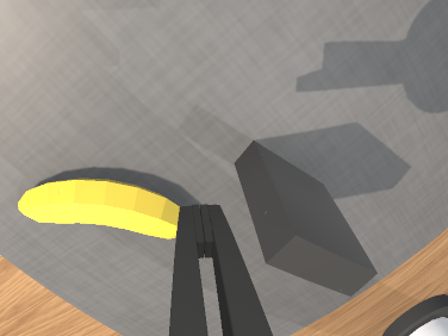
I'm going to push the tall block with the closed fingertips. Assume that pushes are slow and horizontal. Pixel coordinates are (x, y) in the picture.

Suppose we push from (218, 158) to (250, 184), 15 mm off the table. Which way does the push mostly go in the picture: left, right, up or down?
right

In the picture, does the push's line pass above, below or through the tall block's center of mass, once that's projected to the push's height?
Below it

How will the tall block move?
It slides, and turns counterclockwise by about 15° (seen from above).
